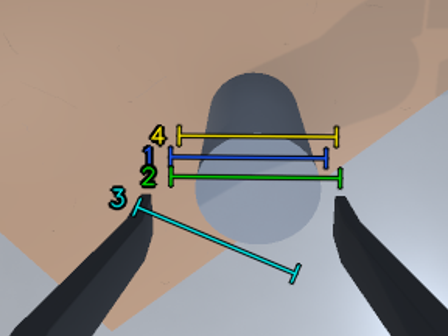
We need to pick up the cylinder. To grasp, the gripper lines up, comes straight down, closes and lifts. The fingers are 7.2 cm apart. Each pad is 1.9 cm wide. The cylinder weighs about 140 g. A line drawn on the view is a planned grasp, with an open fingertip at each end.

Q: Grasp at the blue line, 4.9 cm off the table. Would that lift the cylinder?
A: Yes.
